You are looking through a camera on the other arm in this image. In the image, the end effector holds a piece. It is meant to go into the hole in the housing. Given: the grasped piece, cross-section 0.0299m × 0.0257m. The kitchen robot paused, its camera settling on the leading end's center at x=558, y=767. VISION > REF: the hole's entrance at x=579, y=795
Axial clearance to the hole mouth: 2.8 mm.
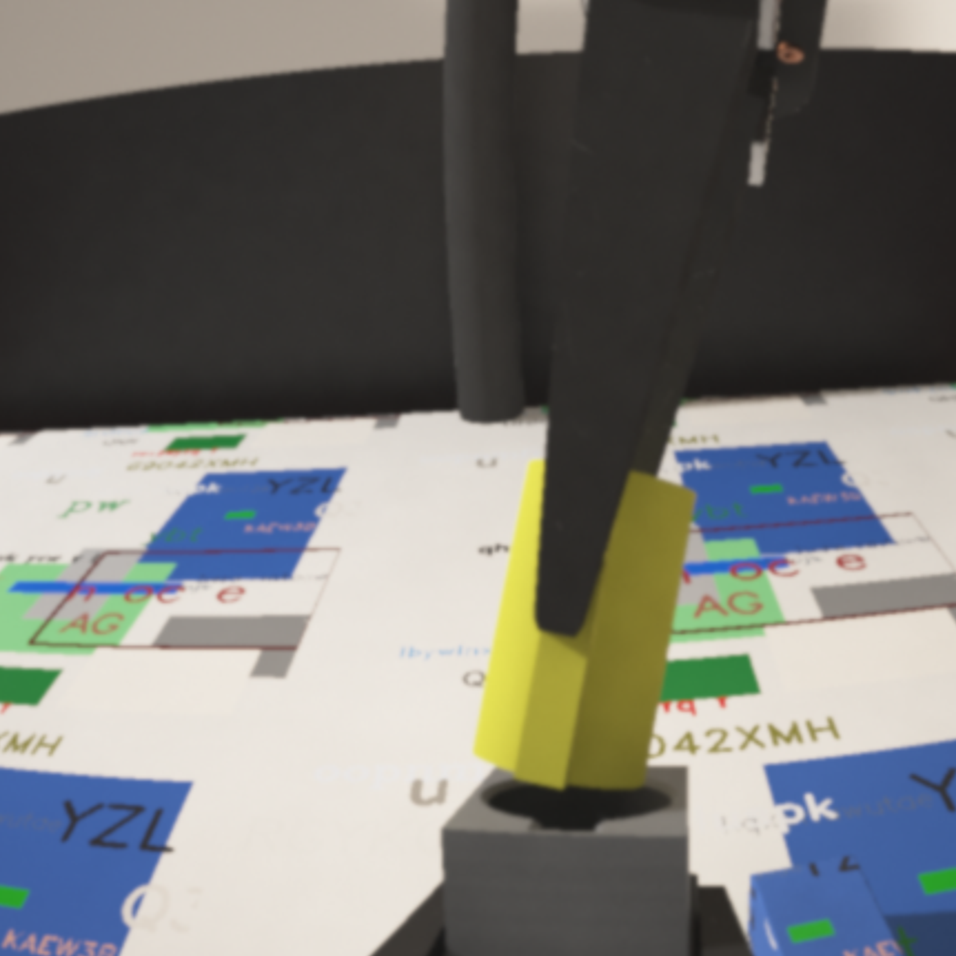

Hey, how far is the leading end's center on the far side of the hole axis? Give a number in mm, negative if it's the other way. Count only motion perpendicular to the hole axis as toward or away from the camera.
6
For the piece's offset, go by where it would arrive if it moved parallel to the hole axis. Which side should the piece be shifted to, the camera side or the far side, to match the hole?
The camera side, 6 mm.
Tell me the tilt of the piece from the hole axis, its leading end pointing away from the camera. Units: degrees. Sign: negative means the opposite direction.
-4.1
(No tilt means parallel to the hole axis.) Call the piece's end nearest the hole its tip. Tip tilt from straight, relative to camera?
4.1° toward the camera.
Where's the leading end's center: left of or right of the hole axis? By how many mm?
left, 3 mm
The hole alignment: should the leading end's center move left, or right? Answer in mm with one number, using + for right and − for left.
3
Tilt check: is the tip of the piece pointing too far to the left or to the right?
left
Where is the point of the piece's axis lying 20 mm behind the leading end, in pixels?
x=582, y=636
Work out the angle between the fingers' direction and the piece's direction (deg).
0.0 degrees
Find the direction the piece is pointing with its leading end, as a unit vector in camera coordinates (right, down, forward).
[-0.18, 0.95, -0.25]
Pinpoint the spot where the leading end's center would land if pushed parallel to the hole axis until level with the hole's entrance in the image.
x=558, y=785
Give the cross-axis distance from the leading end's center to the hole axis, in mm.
7 mm
